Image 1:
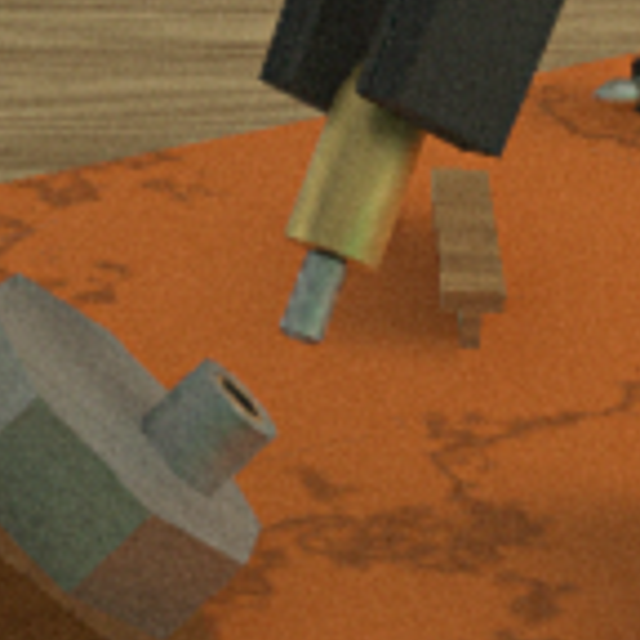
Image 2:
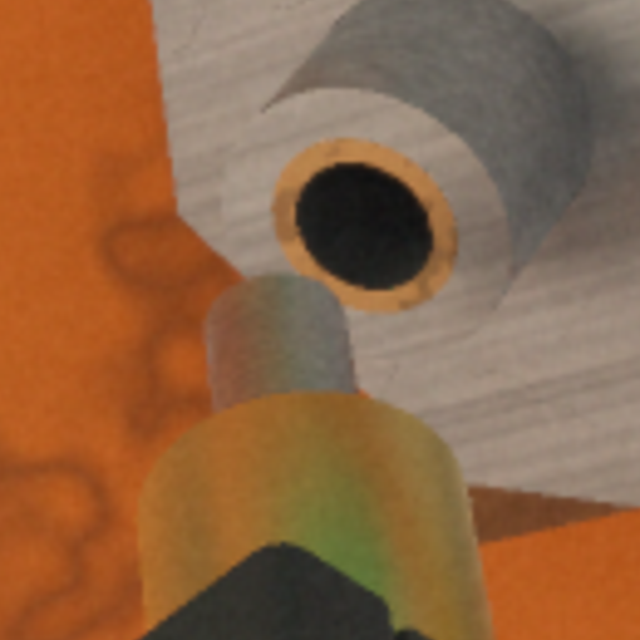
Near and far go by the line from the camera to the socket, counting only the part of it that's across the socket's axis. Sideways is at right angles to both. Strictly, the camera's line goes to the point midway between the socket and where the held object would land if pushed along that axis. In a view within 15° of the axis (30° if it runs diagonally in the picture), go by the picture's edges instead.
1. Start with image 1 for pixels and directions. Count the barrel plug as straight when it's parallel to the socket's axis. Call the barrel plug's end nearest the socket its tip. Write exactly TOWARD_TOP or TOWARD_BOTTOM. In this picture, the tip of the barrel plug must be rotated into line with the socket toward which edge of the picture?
TOWARD_TOP

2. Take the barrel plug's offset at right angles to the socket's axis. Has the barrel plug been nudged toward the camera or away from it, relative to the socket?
Toward it

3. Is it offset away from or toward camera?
Toward

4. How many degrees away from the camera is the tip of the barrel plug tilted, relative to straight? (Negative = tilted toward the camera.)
-13°
